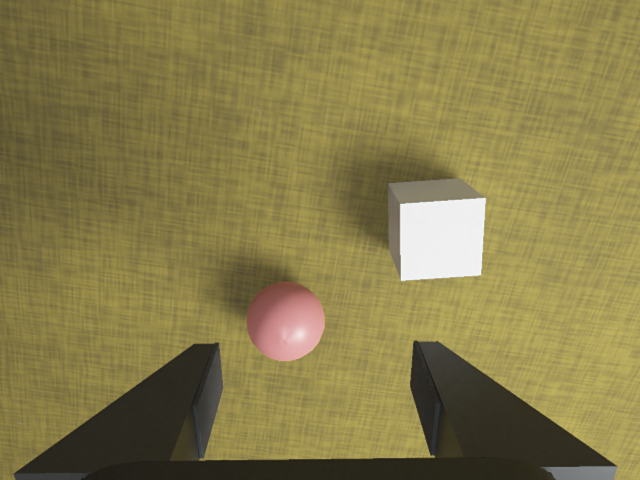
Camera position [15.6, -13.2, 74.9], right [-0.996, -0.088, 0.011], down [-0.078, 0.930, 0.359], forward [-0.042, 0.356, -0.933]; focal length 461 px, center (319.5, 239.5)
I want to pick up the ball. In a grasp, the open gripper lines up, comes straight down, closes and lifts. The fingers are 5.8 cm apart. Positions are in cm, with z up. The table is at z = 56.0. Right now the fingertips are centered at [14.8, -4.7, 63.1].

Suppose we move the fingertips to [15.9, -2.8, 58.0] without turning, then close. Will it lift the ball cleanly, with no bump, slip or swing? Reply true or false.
true
